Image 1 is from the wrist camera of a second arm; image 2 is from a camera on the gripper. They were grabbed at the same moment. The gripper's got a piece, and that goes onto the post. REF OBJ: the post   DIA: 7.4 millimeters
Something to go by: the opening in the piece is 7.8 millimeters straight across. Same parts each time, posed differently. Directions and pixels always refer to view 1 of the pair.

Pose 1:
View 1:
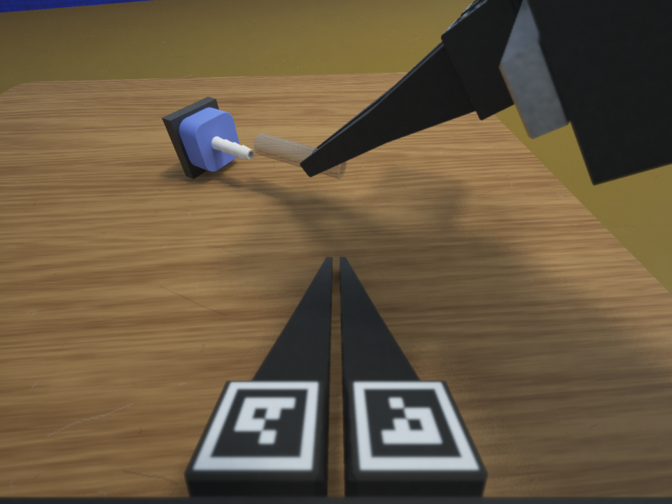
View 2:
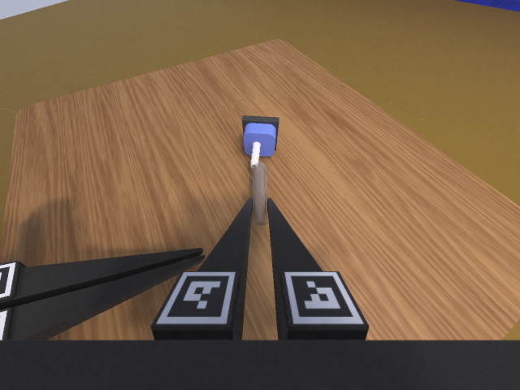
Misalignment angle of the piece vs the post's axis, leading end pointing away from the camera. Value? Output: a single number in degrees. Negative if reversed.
-5

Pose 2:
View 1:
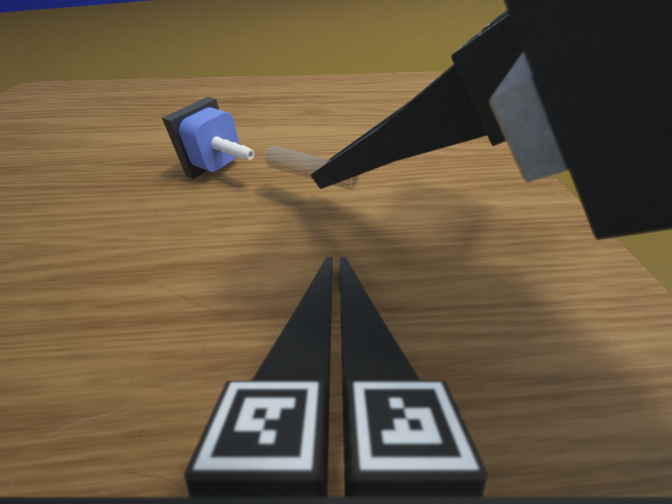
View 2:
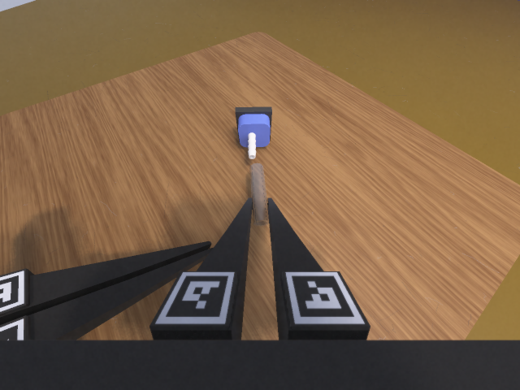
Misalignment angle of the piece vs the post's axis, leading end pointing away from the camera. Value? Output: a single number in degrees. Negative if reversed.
-1
